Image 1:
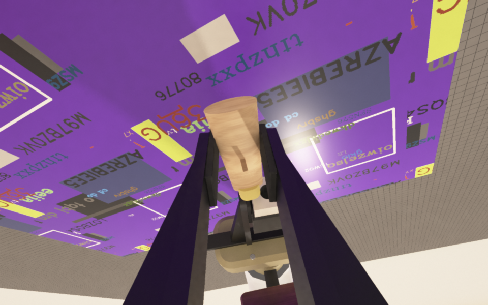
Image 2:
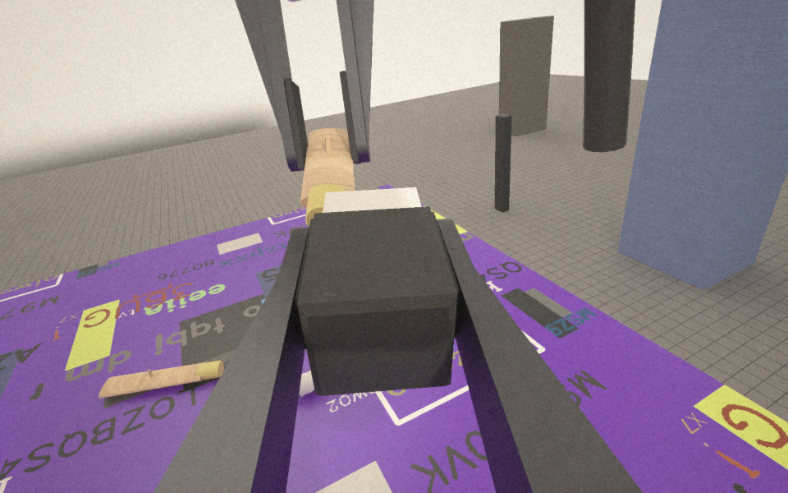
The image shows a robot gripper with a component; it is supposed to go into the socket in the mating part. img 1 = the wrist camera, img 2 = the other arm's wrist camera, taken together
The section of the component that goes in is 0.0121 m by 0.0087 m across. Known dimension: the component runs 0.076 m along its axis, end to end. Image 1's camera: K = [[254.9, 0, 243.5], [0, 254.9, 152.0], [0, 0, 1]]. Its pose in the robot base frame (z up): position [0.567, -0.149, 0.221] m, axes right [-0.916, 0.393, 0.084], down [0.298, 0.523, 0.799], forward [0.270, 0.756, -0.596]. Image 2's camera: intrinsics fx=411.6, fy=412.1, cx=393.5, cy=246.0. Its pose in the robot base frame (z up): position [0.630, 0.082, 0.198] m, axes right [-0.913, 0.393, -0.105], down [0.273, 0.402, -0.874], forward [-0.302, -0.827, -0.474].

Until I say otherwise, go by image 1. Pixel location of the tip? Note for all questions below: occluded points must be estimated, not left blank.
(250, 193)

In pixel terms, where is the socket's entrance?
(270, 191)

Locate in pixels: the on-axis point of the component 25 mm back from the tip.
(245, 174)

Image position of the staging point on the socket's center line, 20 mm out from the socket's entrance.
(272, 176)

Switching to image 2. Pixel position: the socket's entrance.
(373, 223)

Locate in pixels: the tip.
(327, 220)

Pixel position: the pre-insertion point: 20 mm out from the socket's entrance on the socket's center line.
(371, 191)

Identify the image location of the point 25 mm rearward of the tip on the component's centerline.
(328, 183)

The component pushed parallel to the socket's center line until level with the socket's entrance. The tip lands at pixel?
(327, 225)

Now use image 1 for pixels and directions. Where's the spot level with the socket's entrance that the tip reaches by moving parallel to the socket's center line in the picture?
(250, 195)

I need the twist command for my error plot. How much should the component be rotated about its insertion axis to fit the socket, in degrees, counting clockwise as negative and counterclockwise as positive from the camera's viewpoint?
-3°

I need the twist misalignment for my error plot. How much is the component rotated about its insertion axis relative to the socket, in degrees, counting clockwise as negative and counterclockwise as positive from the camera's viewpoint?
3°

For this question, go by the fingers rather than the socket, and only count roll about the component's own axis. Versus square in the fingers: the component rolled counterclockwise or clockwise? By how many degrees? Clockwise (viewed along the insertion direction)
8° counterclockwise

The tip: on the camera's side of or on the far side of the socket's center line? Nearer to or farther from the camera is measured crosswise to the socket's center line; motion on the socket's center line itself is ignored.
Camera's side

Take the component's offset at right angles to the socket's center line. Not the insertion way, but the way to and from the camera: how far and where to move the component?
2.6 mm farther from the camera

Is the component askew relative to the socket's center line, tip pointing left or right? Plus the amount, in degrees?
3° right

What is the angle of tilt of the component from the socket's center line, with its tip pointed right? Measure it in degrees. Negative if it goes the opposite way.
3

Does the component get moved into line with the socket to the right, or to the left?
right

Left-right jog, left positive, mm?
-12.2 mm

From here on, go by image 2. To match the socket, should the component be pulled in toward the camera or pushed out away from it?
Pulled in

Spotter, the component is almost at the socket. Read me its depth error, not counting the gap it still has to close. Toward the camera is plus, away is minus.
-1.1 mm
